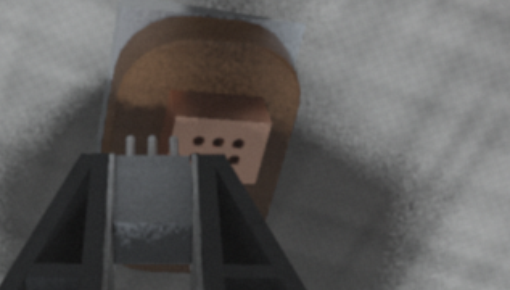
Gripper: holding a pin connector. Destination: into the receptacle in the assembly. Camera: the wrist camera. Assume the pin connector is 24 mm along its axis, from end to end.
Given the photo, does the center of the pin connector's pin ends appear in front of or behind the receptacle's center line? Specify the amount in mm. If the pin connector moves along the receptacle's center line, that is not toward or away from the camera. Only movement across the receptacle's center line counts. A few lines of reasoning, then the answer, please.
Tip at [152, 147], receptacle at [216, 151]
Gap along the axis ≈ 7.2 mm
Pushed straight in, it lands at [147, 122]
Its miss has a component of 43.3 px toward the viewer
Scale that way ≈ 4.71 px/mm
Offset = 43.3 / 4.71 = 9.2 mm
Answer: 9.2 mm in front
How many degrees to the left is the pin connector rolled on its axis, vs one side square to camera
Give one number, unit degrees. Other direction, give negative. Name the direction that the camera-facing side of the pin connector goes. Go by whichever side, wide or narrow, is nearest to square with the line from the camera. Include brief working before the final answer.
Across its tip, its midline runs from [127, 147] to [176, 148]
Square to the camera, that would run from [127, 148] to [176, 147]
So it's rolled about 1° to the right
Answer: -1
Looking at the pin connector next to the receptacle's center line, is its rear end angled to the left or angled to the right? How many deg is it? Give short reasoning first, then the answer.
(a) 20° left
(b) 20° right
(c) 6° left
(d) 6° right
Tip at [152, 147]
20 mm back along its center line: [152, 227]
If it were straight, that would be at [167, 228]
The difference has a component of 13.5 px to the left
At about 6.76 px/mm, that's 13.5 / 6.76 = 2.0 mm
Its rear end leans asin(2.0 / 20) = 6° that way, so its tip points to the right
Answer: c
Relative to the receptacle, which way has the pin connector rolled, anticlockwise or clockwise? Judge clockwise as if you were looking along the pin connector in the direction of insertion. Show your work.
Across its tip, its midline runs from [127, 147] to [176, 148]
Matched to the receptacle, that would run from [128, 144] to [176, 151]
So it's rolled about 9° anticlockwise
Answer: anticlockwise
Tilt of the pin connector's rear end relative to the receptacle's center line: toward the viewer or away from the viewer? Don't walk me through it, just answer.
toward
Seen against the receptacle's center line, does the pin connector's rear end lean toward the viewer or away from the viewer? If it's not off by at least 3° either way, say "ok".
ok
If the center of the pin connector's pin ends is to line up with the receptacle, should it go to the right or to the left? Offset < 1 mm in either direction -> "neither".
right
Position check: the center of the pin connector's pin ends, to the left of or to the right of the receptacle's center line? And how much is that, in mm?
10.4 mm left
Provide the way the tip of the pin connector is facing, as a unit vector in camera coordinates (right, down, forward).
[-0.01, -0.62, 0.78]
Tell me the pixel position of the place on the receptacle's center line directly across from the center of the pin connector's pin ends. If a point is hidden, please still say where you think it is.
[223, 176]
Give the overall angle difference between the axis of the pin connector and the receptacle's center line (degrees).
6
